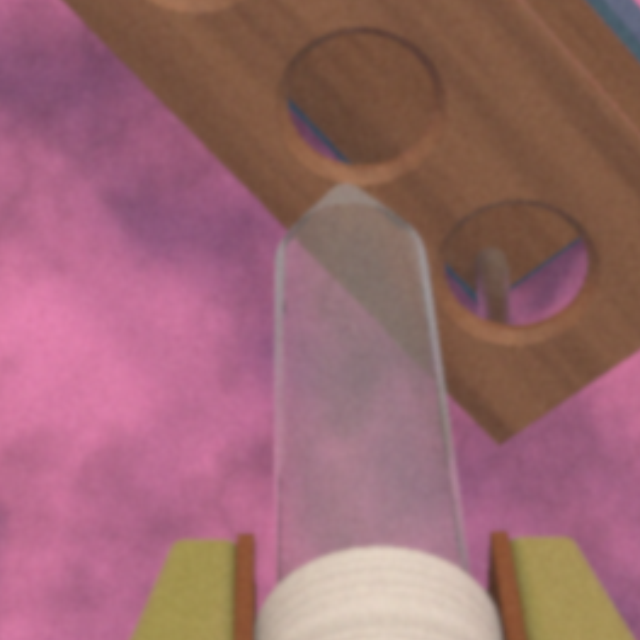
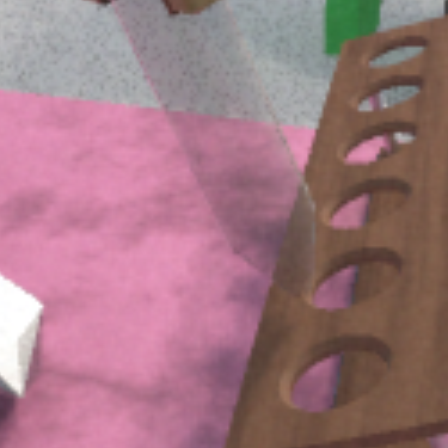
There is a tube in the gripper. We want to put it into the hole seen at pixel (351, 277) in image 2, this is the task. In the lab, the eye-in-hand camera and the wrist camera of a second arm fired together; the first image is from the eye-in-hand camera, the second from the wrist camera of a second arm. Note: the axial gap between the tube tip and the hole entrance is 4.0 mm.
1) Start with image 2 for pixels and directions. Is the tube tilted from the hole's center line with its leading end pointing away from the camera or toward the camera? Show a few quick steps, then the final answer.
Leading end at (301, 289)
50 mm back along its center line: (205, 80)
If it were straight, that would be at (212, 68)
The difference has a component of 7.8 px toward the camera
At about 1.65 px/mm, that's 7.8 / 1.65 = 4.7 mm
Its rear end leans asin(4.7 / 50) = 5° that way, so its leading end points away from the camera
=> Away

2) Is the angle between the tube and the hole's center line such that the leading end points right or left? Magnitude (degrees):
2 deg right

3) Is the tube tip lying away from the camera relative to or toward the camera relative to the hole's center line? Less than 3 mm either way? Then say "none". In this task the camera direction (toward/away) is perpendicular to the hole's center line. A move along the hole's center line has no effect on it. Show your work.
Image 2: leading end at (301, 289), hole at (351, 277)
Image 1: leading end at (345, 198), hole at (360, 107)
Let g be the gap along the axis, d the offset away from image 2's camera, and s the offset to the right in image 2
s ≈ -10.5 mm
In image 2 it looks 1.3 mm out along the axis: 0.87 g + 0.5 d + 0.01 s = 1.3
In image 1 it looks -1.3 mm across the axis (right is positive): -0.88 d + 0.47 s = -1.3
Solving: g = 4.0 mm, d = -4.1 mm
=> Toward
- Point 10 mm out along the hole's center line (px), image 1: (359, 139)
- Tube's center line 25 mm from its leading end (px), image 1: (353, 307)
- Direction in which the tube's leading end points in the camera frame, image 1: [0.02, -0.49, 0.87]
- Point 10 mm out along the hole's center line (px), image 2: (336, 237)
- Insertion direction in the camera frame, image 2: [0.27, 0.82, 0.50]
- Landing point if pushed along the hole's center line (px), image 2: (307, 305)
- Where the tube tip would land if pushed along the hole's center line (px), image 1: (346, 185)

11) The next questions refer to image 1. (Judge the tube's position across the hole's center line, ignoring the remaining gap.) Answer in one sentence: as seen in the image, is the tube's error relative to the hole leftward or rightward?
Its error is leftward.

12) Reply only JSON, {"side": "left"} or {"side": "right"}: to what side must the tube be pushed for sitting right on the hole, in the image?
{"side": "right"}
